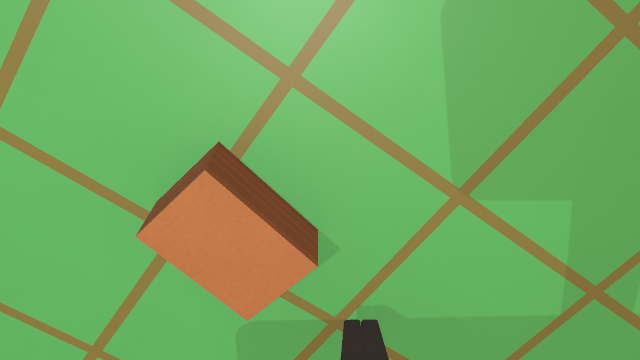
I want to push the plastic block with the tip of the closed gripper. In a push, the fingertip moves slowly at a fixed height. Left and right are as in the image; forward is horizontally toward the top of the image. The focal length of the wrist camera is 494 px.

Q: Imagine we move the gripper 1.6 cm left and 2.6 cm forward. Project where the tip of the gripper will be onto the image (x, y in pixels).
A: (293, 256)

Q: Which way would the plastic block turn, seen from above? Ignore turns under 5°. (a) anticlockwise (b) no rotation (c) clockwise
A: a
